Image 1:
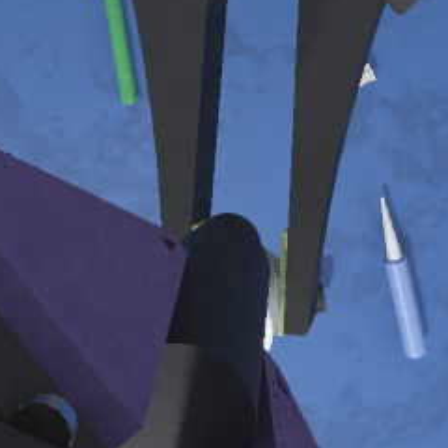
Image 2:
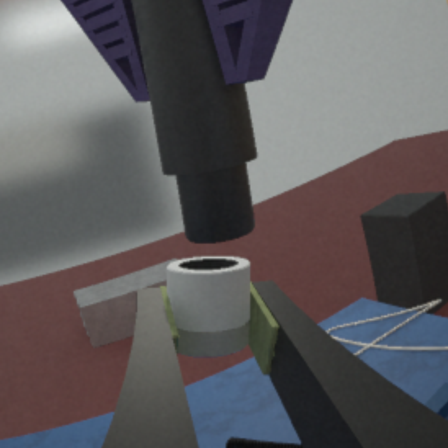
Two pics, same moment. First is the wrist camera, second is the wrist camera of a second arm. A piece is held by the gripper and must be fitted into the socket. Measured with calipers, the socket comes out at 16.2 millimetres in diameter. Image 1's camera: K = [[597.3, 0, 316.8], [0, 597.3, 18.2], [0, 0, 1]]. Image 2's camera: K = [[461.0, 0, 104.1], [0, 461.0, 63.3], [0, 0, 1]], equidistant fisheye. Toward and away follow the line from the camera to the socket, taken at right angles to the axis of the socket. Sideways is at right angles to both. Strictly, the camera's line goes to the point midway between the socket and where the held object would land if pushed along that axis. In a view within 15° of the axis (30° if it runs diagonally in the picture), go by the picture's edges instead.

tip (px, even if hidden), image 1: (227, 245)
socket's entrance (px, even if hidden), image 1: (227, 329)
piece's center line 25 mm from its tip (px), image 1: (212, 295)
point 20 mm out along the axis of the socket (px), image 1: (204, 383)
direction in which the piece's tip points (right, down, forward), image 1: [-0.04, 0.01, 1.00]
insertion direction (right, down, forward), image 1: [0.11, -0.08, 0.99]
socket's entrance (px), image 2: (208, 264)
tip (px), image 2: (220, 233)
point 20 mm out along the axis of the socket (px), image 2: (207, 193)
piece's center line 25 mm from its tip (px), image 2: (202, 120)
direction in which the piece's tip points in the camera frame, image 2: [0.17, 0.98, -0.14]
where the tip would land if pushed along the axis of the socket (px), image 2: (221, 288)
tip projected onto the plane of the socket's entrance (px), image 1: (240, 222)
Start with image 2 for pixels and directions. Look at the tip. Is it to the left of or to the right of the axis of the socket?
right
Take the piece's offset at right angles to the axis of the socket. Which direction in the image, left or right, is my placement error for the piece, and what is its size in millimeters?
Right, 3.1 mm
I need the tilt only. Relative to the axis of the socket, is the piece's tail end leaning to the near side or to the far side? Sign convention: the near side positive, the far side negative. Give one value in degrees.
7
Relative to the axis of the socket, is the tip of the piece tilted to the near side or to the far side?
far side
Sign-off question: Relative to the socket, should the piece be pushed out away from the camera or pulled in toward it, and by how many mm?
Out away from the camera, 28.2 mm
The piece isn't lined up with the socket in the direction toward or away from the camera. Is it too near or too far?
Too near
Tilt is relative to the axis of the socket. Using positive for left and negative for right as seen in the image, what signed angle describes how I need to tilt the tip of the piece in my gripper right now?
7°
